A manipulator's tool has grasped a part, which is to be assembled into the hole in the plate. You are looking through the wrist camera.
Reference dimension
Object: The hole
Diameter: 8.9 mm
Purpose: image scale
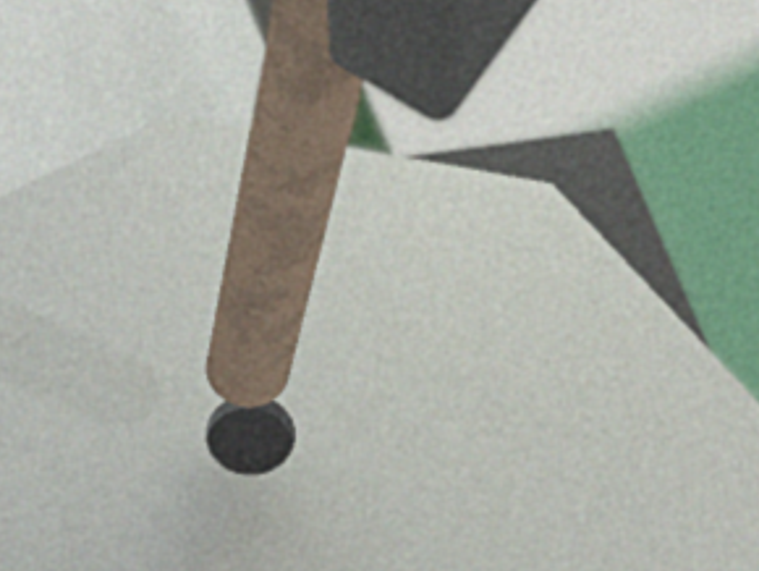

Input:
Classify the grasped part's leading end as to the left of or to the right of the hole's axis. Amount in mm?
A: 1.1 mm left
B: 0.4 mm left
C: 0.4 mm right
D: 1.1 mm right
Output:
A
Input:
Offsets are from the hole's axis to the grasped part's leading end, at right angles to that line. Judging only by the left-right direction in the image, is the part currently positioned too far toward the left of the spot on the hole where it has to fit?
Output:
Yes
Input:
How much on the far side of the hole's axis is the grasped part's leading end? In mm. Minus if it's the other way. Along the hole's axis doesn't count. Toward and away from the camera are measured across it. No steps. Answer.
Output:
-0.5
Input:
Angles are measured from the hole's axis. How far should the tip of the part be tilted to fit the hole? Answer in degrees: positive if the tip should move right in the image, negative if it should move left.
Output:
+3°
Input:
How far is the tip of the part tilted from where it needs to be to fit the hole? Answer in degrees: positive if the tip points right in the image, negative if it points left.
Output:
-3°
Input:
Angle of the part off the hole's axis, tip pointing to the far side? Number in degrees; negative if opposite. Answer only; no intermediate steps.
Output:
-2
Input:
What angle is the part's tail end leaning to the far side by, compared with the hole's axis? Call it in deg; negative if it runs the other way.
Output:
2
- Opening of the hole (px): (250, 434)
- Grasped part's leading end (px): (247, 369)
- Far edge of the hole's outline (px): (256, 394)
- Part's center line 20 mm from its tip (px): (275, 242)
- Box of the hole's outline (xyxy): [205, 394, 295, 475]
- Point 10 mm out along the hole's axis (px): (258, 382)
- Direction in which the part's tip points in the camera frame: [-0.21, 0.69, 0.70]
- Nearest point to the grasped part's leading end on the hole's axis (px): (260, 366)
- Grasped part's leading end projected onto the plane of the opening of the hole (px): (238, 437)
